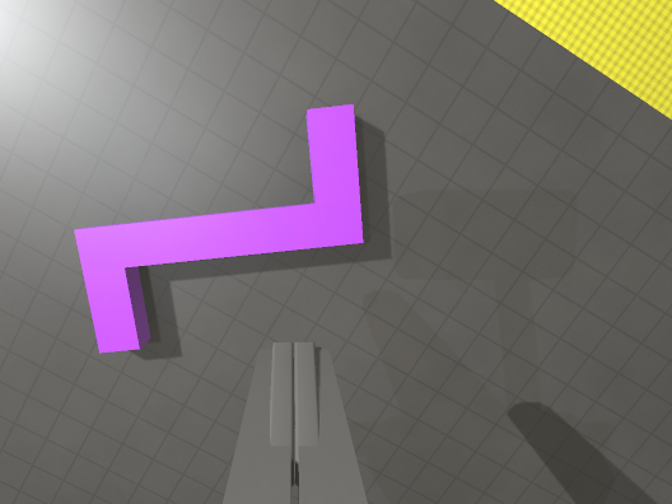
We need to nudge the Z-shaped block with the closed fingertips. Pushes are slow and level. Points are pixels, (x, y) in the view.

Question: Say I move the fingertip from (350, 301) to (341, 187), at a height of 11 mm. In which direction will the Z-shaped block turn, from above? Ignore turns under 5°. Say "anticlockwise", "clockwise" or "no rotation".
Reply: anticlockwise
